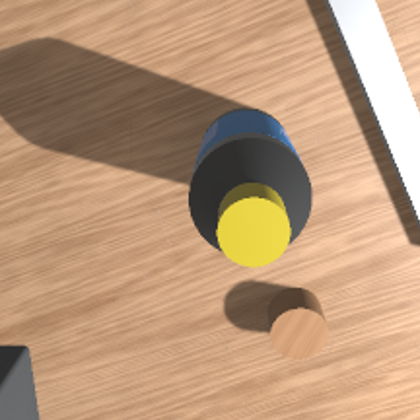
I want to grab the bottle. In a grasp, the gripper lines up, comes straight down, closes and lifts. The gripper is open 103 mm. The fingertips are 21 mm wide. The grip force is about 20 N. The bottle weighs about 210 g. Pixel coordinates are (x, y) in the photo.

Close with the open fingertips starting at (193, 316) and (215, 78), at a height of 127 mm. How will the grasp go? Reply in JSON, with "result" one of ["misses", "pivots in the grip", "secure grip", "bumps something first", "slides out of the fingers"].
{"result": "slides out of the fingers"}
